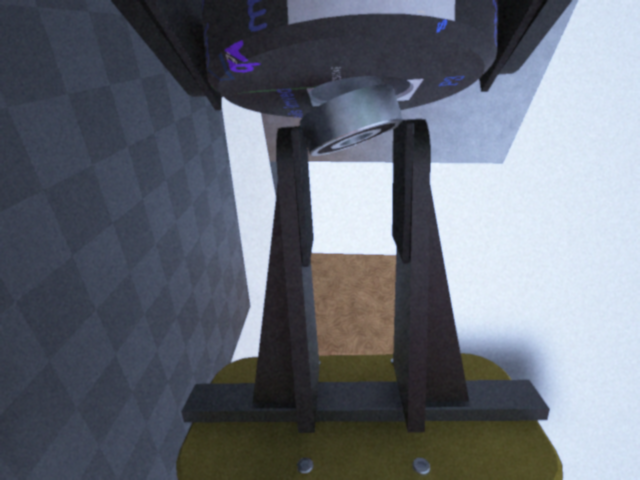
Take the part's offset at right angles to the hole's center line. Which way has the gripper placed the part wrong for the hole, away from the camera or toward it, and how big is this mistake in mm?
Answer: Toward the camera, 1.8 mm.
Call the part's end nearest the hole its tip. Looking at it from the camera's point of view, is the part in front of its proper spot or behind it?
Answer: front
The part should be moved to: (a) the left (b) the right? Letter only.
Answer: b
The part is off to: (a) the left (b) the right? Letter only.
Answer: a
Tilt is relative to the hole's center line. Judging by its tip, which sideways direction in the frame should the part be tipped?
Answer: Right
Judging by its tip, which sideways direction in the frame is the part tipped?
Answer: Left
